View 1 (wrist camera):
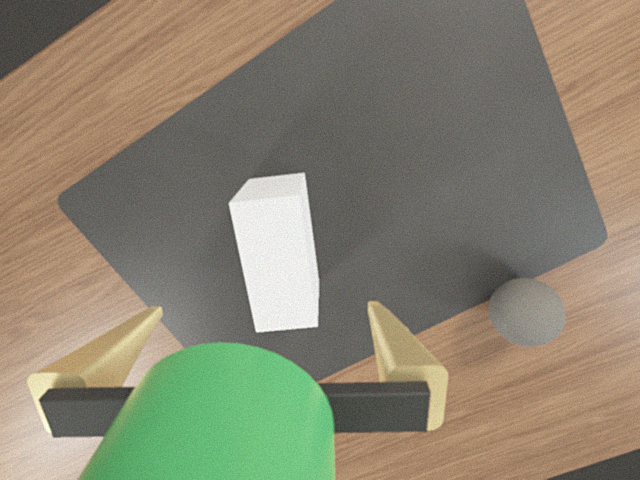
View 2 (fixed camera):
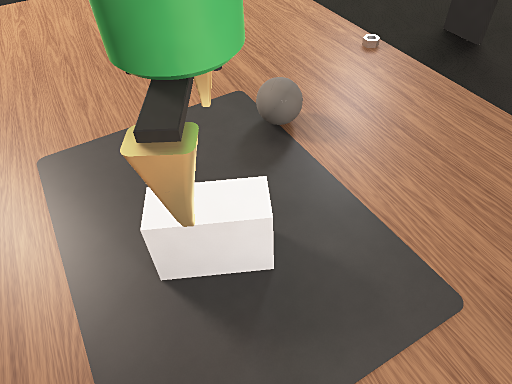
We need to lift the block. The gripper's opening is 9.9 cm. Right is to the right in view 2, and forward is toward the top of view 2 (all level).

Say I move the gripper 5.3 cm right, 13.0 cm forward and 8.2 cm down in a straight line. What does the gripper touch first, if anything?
The block
